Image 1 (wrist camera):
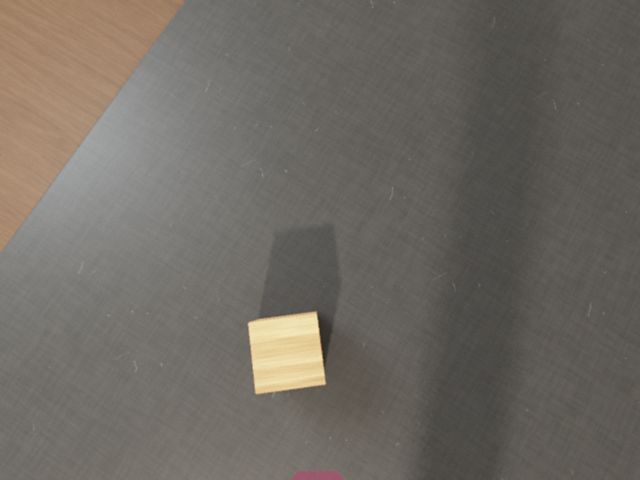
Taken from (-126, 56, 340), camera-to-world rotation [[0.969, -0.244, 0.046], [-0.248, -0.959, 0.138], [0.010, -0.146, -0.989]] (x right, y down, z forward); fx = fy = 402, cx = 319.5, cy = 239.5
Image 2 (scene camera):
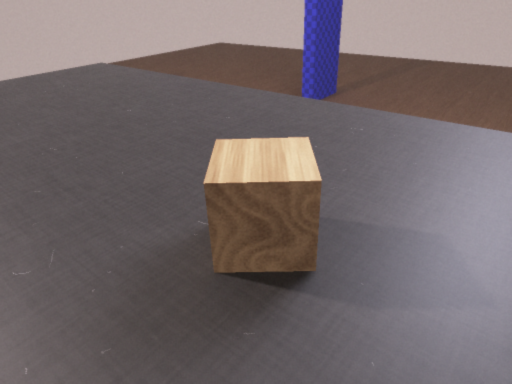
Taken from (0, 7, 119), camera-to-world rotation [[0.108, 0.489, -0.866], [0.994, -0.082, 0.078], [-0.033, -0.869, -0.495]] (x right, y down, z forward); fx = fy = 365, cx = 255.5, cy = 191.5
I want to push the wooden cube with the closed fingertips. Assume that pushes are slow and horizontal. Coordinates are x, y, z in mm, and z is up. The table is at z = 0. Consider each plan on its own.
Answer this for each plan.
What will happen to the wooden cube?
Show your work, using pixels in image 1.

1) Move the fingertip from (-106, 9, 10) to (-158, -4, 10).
Center of mass: (288, 348)
Path: (354, 350) to (295, 382)
Looking along the push, its line passes 26 mm left of the center of mass.
Pushing on the left turns it clockwise.
Answer: It slides, and turns clockwise by about 55° (seen from above).

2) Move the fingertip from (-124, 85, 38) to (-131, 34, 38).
Center of mass: (288, 348)
Path: (308, 259) to (317, 328)
Looking along the push, its line passes 23 mm left of the center of mass.
Pushing on the left turns it clockwise.
Answer: It slides, and turns clockwise by about 20° (seen from above).
